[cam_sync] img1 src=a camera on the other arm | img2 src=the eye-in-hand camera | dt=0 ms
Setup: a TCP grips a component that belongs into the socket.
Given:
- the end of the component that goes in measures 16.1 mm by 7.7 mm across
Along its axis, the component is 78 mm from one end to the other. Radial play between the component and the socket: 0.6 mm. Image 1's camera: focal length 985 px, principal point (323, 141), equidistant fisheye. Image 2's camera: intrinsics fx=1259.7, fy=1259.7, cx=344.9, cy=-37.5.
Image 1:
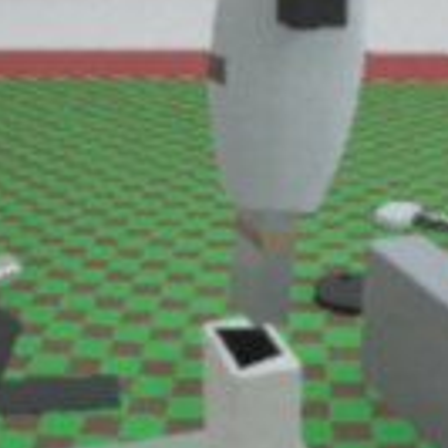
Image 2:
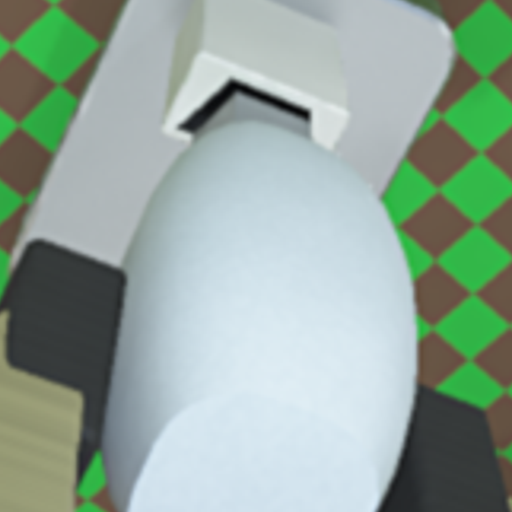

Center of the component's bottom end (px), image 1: (259, 312)
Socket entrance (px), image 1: (249, 344)
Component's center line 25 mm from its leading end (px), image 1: (272, 181)
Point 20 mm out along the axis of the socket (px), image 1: (249, 245)
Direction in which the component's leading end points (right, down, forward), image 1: [-0.11, 0.98, 0.16]
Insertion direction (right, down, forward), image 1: [-0.02, 0.96, 0.27]
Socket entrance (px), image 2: (256, 124)
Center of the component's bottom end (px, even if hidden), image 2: (262, 132)
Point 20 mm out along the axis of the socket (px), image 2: (257, 200)
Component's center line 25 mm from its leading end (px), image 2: (260, 207)
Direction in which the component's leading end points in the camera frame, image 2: [-0.06, -0.19, 0.98]
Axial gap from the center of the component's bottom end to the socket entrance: 6.2 mm
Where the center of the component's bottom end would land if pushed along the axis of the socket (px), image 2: (261, 111)
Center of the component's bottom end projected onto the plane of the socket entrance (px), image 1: (259, 342)

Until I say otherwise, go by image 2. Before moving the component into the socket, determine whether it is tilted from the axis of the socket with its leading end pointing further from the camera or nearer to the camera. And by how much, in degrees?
8° further

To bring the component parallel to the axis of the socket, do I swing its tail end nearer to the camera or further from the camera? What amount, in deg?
8° further

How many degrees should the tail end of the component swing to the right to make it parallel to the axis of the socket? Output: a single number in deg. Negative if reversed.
1

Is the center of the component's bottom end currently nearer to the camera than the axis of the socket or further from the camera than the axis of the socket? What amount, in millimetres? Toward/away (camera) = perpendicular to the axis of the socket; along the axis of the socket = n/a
1.9 mm nearer

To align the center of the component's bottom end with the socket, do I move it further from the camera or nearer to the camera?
Further

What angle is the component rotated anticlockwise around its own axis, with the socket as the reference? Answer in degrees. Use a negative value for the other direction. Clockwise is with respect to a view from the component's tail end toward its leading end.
1
